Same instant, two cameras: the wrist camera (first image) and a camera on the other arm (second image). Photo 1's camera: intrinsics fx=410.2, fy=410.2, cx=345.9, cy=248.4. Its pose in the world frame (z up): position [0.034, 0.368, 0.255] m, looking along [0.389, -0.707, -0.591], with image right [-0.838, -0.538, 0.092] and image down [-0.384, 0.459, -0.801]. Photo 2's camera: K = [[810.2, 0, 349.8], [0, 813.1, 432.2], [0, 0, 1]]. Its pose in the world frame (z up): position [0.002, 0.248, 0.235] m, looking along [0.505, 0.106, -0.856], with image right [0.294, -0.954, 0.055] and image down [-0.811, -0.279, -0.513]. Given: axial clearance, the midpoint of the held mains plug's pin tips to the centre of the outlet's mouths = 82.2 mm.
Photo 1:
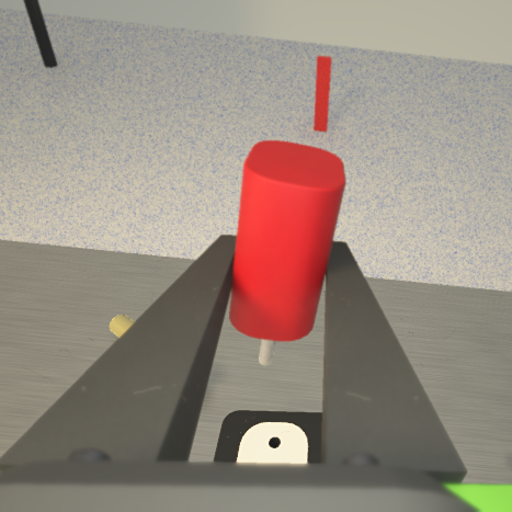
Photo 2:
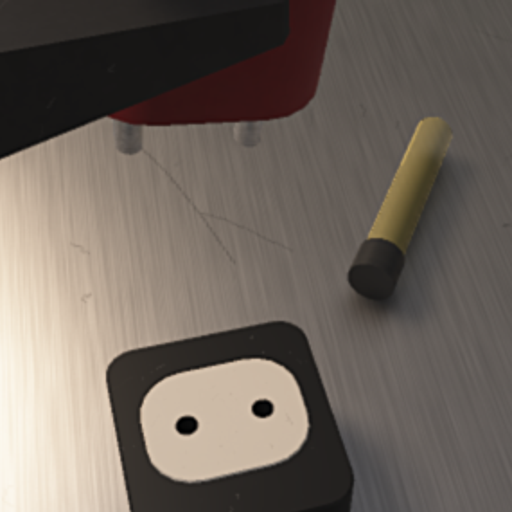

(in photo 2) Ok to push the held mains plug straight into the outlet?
No. Swing the held mains plug's tail end 8° left and 6° farther from the camera, pivoting on its tip. Move the held mains plug 0.6 mm left. Then push it straight in.
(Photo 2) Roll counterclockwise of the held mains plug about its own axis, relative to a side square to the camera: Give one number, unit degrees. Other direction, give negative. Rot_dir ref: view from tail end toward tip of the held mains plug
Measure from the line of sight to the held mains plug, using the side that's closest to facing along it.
14
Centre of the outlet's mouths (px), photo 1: (272, 462)
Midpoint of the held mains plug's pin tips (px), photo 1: (268, 341)
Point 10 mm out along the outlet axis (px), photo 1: (271, 451)
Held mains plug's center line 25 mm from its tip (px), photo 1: (278, 280)
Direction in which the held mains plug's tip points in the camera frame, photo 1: [-0.21, 0.86, 0.47]
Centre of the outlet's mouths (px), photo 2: (225, 416)
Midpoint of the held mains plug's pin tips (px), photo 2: (189, 142)
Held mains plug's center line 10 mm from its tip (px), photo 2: (191, 92)
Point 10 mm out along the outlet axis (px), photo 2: (221, 394)
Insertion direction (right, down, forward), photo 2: [-0.06, 0.51, 0.86]
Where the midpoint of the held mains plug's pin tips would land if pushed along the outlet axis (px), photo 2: (227, 416)
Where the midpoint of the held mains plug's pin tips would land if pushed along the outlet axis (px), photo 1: (272, 461)
